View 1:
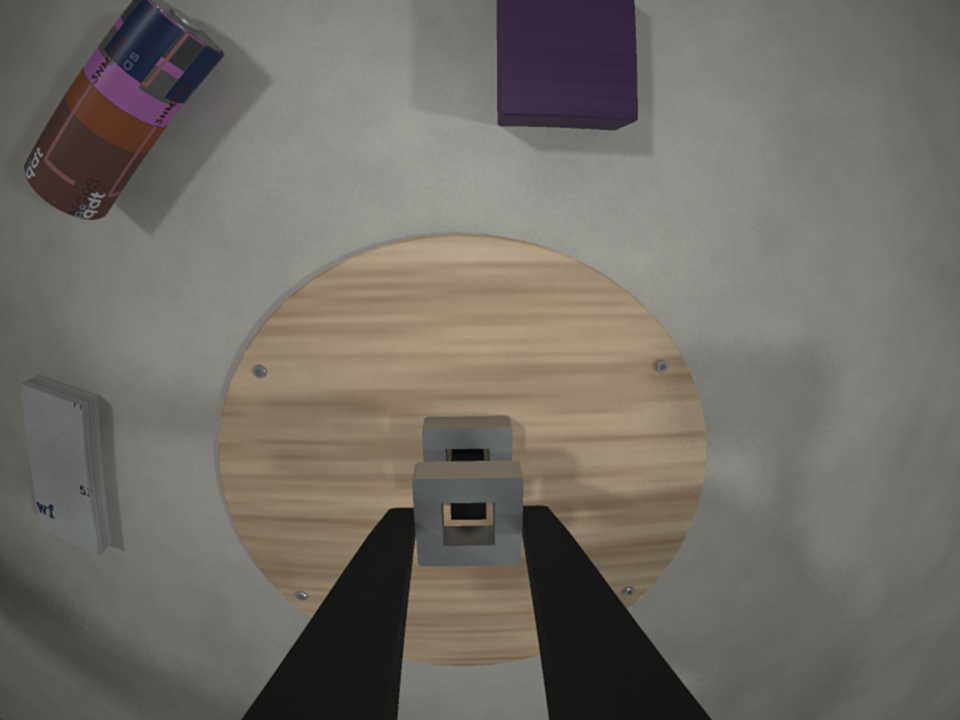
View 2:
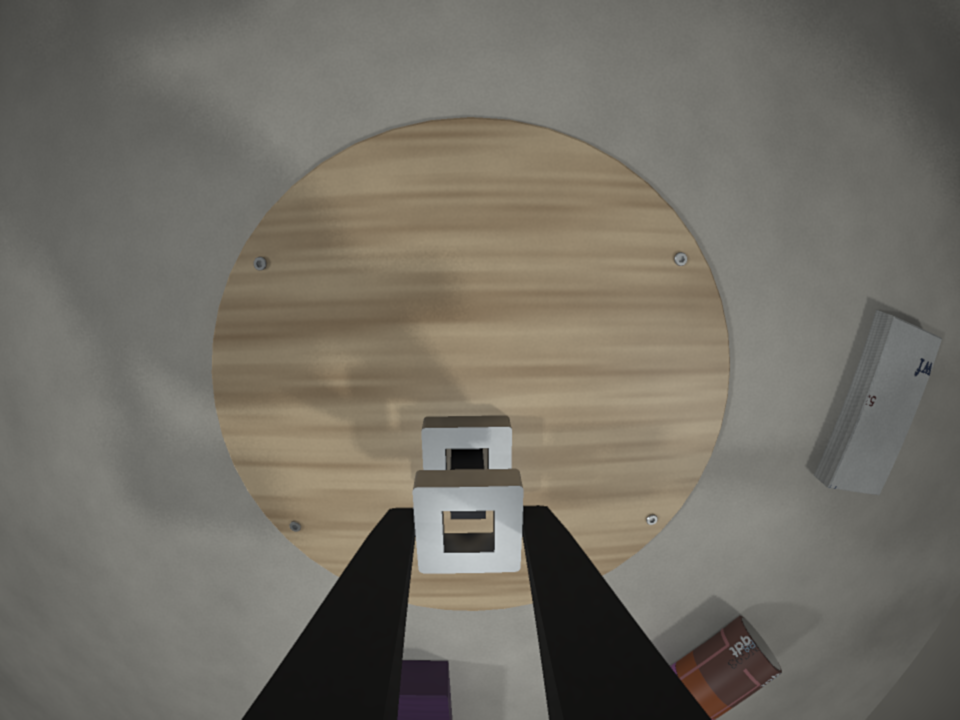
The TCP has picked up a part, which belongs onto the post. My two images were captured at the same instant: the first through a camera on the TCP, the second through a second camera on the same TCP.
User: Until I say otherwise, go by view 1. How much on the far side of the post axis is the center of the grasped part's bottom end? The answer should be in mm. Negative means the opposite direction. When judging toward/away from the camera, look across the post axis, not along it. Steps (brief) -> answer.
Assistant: View 1: leading end at (468, 505), post at (468, 505)
View 2: leading end at (468, 512), post at (468, 504)
Let g be the gap along the axis, d the offset away from view 1's camera, and s the offset to the right in view 1
s ≈ -0.1 mm
In view 1 it looks 0.1 mm out along the axis: 0.54 g + 0.84 d = 0.1
In view 2 it looks 2.2 mm out along the axis: 0.53 g - 0.85 d = 2.2
Solving: g = 2.1 mm, d = -1.3 mm
So: -1.3

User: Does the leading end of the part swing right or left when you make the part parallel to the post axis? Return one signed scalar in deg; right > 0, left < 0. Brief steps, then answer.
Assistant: Leading end at (468, 505)
10 mm back along its center line: (468, 527)
If it were straight, that would be at (468, 527)
The difference has a component of 0.1 px right
At about 4.13 px/mm, that's 0.1 / 4.13 = 0.0 mm
Its rear end leans asin(0.0 / 10) = 0° that way
So: 0

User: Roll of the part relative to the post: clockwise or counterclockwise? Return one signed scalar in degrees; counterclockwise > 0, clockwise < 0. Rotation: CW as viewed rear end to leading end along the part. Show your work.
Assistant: Across its leading end, its midline runs from (417, 505) to (518, 504)
Matched to the post, that would run from (417, 505) to (518, 504)
So it's rolled about 0°
So: 0
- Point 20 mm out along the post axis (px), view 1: (469, 550)
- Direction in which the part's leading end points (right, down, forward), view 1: [-0.03, -0.29, 0.96]
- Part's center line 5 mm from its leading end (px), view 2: (468, 523)
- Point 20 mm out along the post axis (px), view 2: (469, 549)
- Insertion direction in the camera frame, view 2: [-0.03, -0.29, 0.96]
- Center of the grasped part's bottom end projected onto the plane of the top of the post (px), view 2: (468, 508)
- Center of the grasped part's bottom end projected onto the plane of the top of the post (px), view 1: (468, 501)
